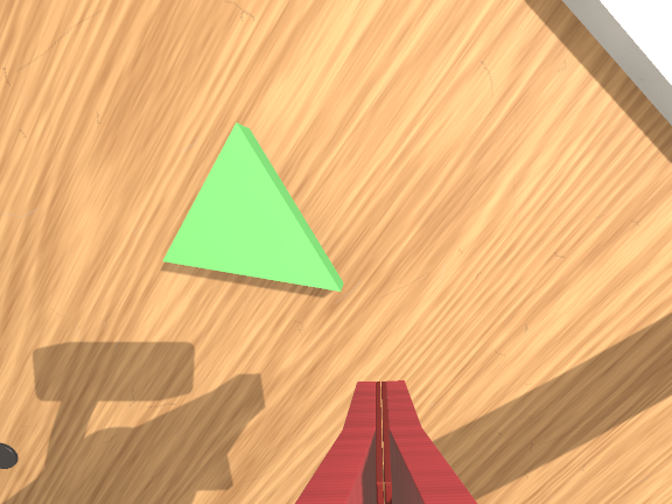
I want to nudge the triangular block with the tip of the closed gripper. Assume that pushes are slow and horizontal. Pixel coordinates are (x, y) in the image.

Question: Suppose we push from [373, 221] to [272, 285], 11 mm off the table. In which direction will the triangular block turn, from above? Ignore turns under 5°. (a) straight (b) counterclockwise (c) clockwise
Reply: c
